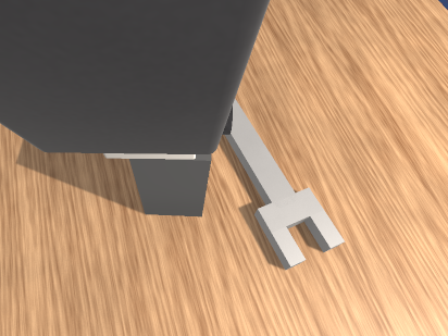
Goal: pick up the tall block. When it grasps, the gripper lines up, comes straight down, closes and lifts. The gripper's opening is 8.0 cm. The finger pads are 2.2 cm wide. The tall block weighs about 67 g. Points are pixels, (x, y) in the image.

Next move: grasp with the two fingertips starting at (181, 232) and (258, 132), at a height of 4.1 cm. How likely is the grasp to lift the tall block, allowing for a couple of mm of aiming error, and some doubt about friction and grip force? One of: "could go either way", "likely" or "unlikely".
unlikely
